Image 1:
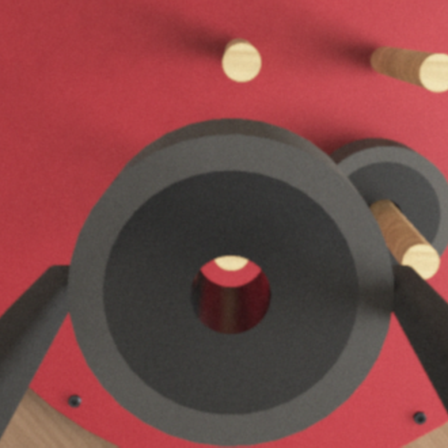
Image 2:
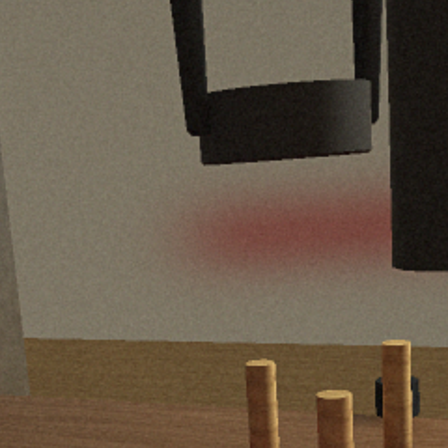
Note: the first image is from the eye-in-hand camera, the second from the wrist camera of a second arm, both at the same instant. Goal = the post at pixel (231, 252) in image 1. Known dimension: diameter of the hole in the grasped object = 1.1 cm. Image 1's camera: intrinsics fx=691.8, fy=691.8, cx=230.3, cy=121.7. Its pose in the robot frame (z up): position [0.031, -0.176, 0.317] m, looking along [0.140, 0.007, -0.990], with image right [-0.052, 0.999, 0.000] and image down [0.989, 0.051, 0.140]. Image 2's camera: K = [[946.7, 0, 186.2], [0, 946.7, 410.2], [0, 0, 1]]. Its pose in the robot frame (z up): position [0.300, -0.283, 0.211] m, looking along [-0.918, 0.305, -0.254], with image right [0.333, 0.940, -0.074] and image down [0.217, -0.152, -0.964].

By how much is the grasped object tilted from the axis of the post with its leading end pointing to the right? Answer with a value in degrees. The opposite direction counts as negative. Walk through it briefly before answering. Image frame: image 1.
Leading end at [231, 253]
10 mm back along its center line: [230, 276]
If it were straight, that would be at [231, 276]
The difference has a component of 0.2 px to the left
At about 6.85 px/mm, that's 0.2 / 6.85 = 0.0 mm
Its rear end leans asin(0.0 / 10) = 0° that way
Answer: 0
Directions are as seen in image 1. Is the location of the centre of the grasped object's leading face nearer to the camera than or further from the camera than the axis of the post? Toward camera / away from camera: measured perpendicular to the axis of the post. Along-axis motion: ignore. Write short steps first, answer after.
Image 1: leading end at [231, 253], post at [231, 252]
Image 2: leading end at [285, 159], post at [333, 394]
Let g be the gap along the axis, d the offset away from image 1's camera, and s the offset to the right in image 1
s ≈ -0.1 mm
In image 1 it looks 0.1 mm out along the axis: 0.32 g + 0.95 d = 0.1
In image 2 it looks 61.8 mm out along the axis: 0.97 g - 0.21 d + 0.13 s = 61.8
Solving: g = 59.4 mm, d = -19.9 mm
Answer: Nearer
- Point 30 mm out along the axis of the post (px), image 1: [231, 300]
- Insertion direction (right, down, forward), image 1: [0.00, -0.14, 0.99]
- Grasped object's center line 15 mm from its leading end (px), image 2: [282, 99]
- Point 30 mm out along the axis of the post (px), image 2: [329, 277]
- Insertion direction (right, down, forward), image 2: [0.07, 0.96, 0.25]
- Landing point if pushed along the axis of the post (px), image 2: [295, 380]
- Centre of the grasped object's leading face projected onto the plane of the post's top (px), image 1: [230, 174]
